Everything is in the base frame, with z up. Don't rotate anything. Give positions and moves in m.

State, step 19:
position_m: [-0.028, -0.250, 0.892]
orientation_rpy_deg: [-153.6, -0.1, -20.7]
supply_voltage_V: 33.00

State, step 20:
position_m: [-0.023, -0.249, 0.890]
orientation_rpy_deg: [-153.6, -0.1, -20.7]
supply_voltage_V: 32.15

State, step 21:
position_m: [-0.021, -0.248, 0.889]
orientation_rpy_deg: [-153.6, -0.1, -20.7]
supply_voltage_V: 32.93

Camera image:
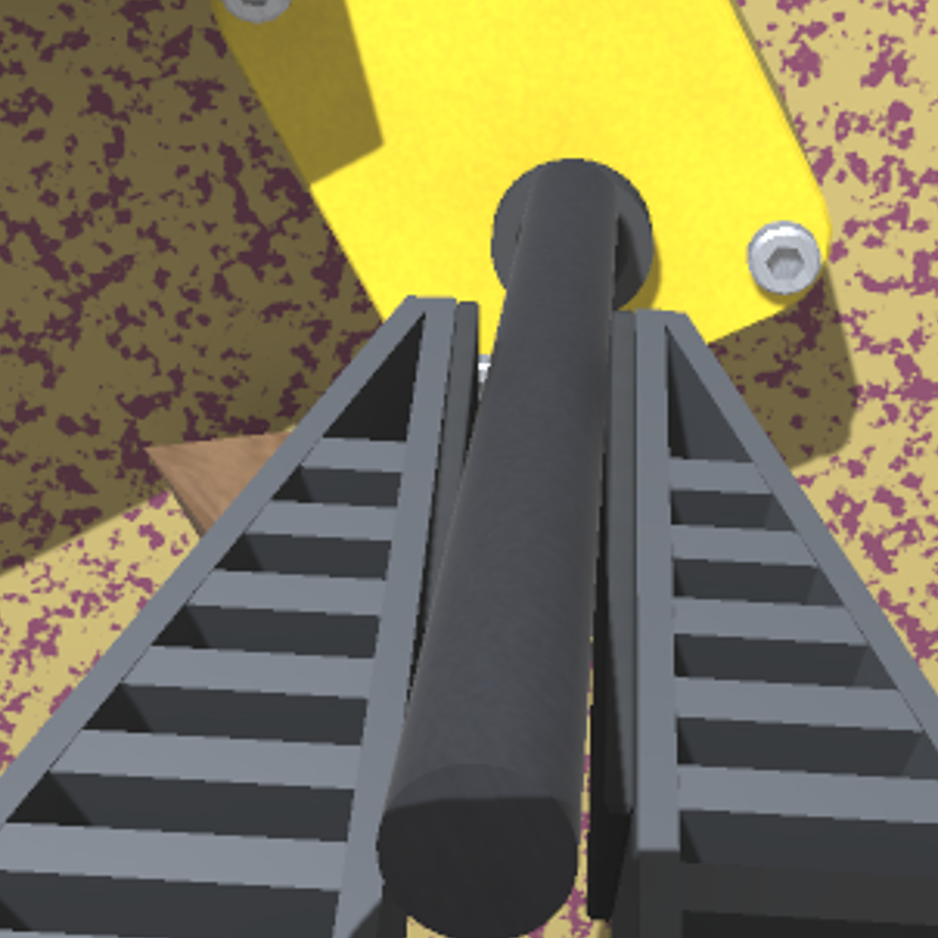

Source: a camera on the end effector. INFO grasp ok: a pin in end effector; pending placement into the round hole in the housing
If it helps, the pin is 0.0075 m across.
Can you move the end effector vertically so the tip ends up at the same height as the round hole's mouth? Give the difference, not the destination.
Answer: [0.000, 0.000, -0.005]
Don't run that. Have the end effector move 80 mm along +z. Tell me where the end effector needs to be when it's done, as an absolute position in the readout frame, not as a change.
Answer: [-0.021, -0.248, 0.969]
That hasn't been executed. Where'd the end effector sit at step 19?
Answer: [-0.028, -0.250, 0.892]
